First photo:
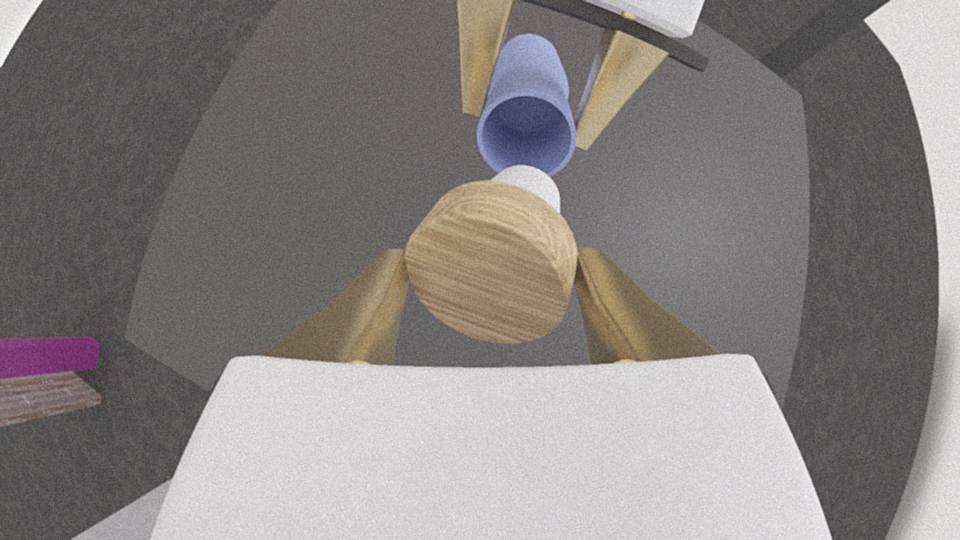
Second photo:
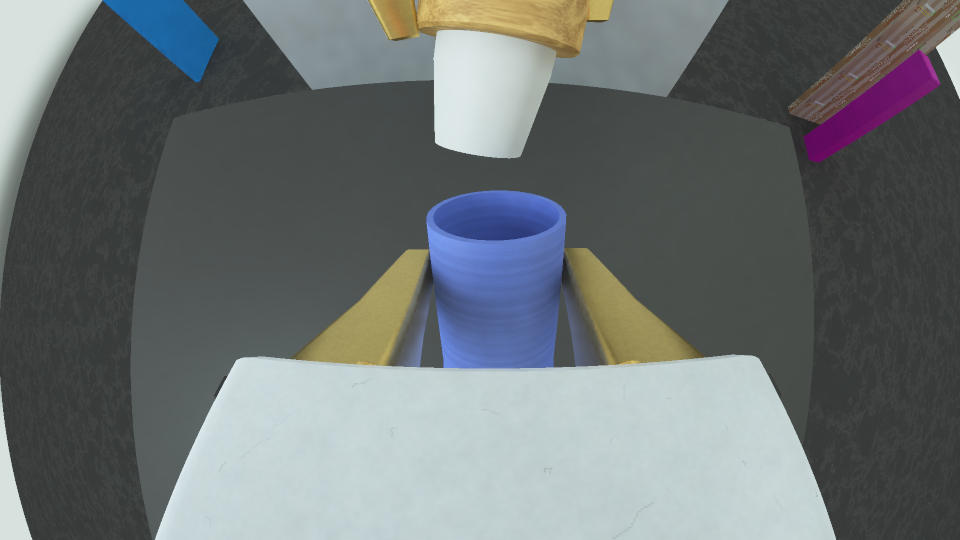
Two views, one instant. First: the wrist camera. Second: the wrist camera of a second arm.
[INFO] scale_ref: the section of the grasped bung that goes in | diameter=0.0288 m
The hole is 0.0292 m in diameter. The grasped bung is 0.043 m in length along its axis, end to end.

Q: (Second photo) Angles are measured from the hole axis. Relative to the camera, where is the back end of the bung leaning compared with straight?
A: Away from the camera

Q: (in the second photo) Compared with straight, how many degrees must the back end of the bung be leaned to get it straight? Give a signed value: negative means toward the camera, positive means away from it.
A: -2°

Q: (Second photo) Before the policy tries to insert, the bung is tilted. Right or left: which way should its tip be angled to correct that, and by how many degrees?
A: Right, 12 degrees

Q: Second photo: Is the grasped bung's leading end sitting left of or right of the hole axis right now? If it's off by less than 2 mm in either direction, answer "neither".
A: left

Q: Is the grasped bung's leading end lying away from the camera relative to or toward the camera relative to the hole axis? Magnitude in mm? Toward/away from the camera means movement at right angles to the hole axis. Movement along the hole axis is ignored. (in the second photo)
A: away, 14 mm

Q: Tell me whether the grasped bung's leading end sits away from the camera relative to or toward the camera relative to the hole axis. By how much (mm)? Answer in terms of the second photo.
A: away, 14 mm
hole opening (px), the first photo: (526, 138)
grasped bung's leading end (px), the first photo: (524, 197)
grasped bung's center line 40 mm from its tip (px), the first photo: (485, 279)
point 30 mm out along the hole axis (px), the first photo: (524, 182)
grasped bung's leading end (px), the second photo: (478, 146)
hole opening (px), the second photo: (496, 212)
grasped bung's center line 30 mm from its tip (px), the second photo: (498, 31)
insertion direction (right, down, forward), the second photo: [0.04, 0.86, 0.51]
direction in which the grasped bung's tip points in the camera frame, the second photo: [-0.16, 0.86, 0.48]
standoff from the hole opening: 13 mm
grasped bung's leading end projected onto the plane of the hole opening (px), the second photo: (480, 192)
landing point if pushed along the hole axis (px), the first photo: (525, 178)
